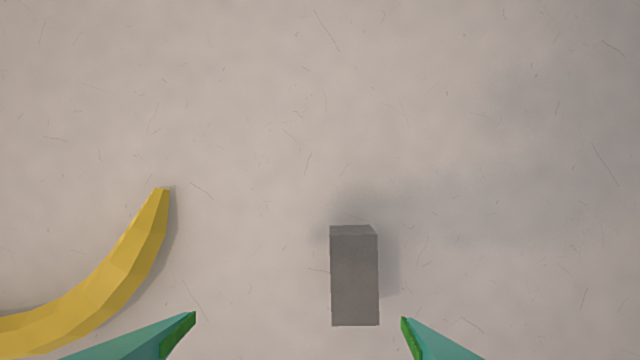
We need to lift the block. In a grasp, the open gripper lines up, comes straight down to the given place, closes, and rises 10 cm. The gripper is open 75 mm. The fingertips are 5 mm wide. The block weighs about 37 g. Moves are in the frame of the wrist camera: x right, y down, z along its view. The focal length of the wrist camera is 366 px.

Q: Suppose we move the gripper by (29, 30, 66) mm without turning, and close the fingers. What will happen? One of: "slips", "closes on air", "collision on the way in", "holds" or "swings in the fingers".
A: closes on air

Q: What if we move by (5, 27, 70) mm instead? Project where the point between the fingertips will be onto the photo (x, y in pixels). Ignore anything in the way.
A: (314, 320)

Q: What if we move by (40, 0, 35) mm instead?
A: (387, 290)

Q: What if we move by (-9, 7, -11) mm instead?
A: (269, 352)

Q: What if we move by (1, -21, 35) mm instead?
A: (304, 245)
